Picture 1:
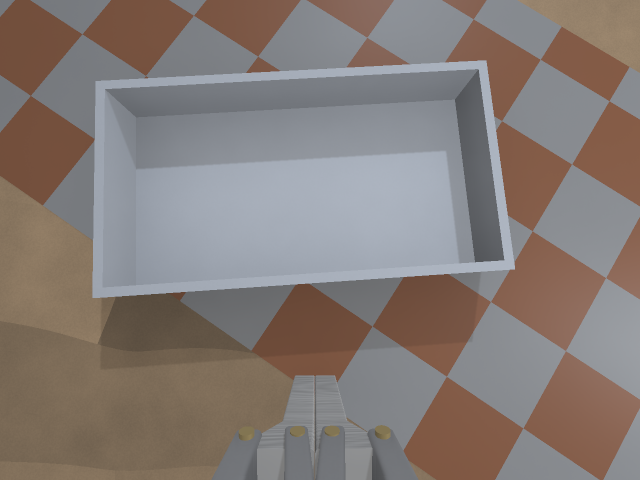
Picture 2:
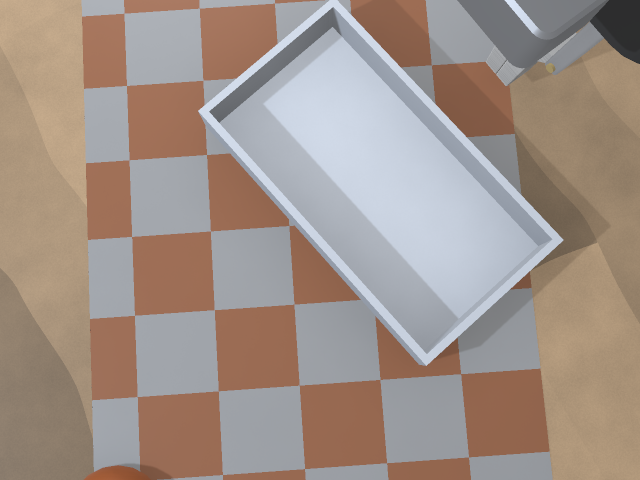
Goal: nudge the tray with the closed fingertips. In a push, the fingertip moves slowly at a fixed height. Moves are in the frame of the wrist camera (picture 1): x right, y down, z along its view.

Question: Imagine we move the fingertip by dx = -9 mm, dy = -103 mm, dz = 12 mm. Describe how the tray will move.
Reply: It slides along with almost no turn.

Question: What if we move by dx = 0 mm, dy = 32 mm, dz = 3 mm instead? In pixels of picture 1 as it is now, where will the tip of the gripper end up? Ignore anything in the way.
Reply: [315, 466]
